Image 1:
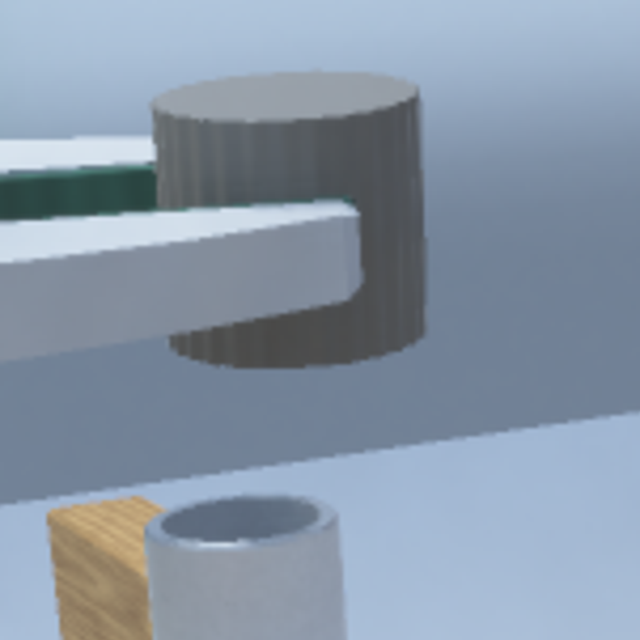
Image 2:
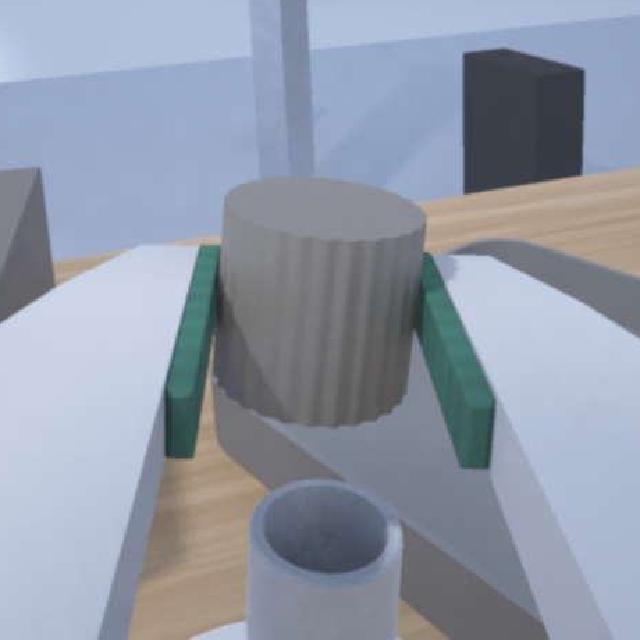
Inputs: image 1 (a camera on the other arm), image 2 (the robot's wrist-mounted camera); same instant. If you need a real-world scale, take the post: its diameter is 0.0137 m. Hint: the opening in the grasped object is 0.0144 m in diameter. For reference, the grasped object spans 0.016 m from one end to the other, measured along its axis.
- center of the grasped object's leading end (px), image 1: (297, 334)
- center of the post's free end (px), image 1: (240, 519)
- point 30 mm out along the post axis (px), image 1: (204, 77)
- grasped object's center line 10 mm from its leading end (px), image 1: (290, 188)
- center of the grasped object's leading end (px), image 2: (309, 372)
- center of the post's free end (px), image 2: (325, 526)
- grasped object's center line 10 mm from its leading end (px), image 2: (318, 270)
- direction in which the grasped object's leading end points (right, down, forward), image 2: [-0.08, 0.98, 0.19]
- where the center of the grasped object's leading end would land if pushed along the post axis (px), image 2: (304, 489)
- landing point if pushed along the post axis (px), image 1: (309, 507)
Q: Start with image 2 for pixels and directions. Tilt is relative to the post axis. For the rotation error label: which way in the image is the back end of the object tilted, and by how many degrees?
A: Right, 3°
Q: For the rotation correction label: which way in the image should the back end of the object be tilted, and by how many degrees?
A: Left, 3°
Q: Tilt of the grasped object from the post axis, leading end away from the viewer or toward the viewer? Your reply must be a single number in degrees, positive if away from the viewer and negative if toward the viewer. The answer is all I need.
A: -1
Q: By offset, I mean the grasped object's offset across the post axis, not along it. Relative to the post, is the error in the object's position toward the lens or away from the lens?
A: Away from the lens
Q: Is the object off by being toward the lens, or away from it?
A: Away from the lens, 4.7 mm.
